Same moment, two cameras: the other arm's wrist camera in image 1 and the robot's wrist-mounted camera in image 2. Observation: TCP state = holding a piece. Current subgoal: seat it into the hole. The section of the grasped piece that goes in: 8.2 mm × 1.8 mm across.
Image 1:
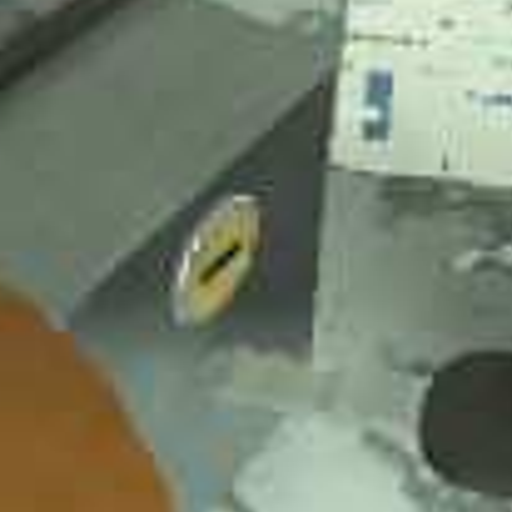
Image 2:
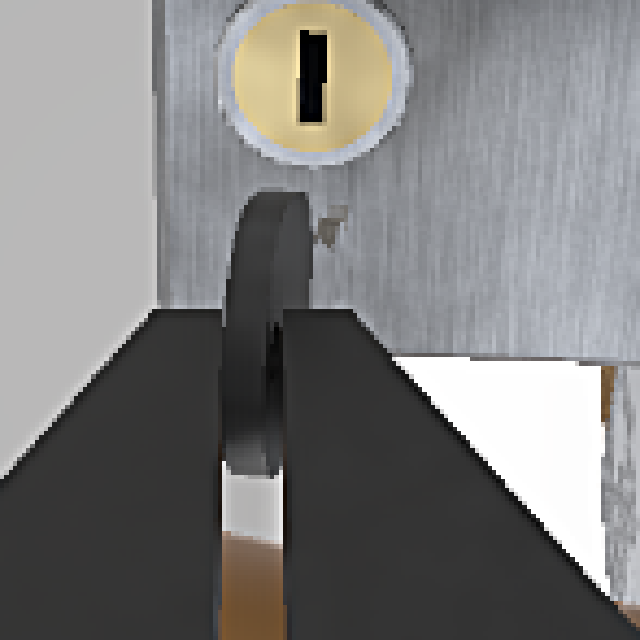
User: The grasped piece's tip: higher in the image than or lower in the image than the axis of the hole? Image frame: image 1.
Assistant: Lower
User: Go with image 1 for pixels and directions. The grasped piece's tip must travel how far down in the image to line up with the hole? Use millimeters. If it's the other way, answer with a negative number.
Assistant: -11.7
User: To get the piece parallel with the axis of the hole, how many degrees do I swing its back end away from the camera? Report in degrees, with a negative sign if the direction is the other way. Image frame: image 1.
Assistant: -4.0
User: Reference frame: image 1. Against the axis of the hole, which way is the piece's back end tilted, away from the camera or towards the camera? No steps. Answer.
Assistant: Away
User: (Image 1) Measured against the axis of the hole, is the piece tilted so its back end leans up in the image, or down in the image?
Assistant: Up
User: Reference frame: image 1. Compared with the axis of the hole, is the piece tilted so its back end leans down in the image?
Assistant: No
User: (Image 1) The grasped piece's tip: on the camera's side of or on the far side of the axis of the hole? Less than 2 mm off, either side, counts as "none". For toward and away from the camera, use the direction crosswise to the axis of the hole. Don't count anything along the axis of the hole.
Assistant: Camera's side
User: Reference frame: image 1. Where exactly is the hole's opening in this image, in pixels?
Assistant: [220, 262]
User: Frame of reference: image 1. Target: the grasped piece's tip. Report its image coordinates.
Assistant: [209, 364]
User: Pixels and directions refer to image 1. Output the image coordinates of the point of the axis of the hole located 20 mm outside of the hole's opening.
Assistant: [356, 329]
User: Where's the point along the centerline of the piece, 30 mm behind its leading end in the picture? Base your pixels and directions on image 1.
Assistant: [453, 411]
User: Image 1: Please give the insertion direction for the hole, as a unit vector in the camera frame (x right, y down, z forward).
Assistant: [-0.84, -0.38, 0.38]
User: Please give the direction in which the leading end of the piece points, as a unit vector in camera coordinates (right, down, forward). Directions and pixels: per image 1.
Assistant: [-0.95, -0.14, 0.27]
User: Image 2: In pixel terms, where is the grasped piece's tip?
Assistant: [342, 239]
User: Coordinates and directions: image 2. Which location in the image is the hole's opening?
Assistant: [312, 78]
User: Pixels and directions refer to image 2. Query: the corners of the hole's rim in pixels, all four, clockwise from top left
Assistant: [300, 31], [326, 31], [324, 124], [298, 123]
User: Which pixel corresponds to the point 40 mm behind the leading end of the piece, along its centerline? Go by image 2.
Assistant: [259, 343]
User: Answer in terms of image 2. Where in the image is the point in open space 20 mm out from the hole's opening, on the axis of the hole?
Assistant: [301, 167]
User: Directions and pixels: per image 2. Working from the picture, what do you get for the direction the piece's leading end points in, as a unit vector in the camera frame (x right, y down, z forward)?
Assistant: [0.19, -0.22, 0.96]
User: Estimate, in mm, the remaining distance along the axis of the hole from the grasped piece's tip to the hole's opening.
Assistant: 7.1 mm
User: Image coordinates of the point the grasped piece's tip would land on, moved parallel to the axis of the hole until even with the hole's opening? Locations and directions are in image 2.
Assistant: [344, 206]
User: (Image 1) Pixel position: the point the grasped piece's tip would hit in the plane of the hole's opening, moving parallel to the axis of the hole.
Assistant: [162, 339]
